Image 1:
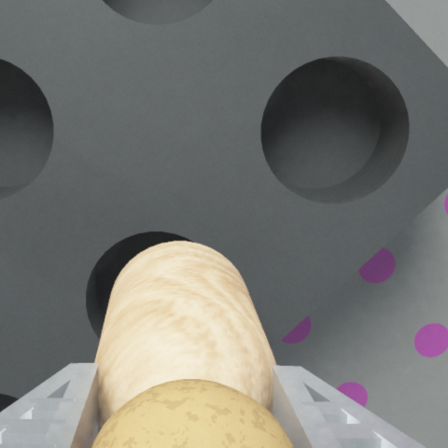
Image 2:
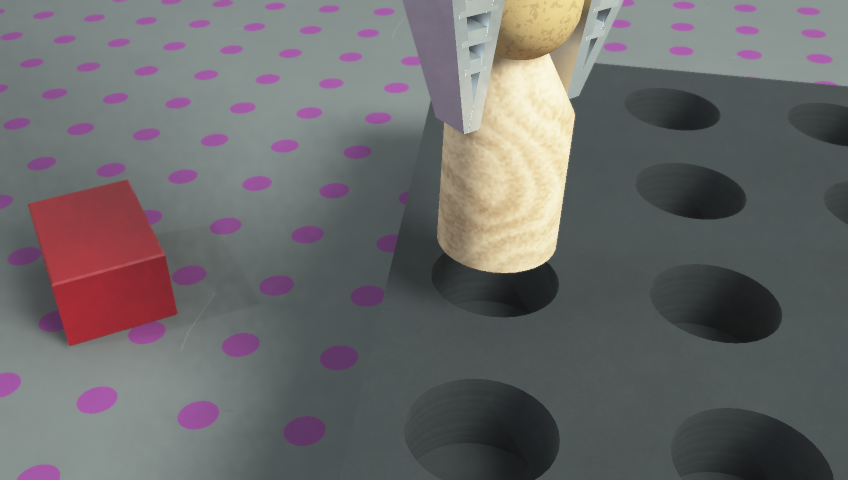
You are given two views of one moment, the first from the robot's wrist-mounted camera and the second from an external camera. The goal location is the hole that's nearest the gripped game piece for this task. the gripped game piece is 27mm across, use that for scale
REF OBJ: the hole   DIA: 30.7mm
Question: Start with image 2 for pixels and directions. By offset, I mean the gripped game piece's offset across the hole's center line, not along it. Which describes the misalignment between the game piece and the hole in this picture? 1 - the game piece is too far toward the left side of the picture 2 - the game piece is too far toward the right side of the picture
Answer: 1
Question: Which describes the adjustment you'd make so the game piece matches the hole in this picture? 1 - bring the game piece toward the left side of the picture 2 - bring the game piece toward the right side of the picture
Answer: 2
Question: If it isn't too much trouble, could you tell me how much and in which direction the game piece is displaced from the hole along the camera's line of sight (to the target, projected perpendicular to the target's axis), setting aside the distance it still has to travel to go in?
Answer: 6.0 mm toward the camera
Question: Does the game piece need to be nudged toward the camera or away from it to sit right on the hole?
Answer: Away from it
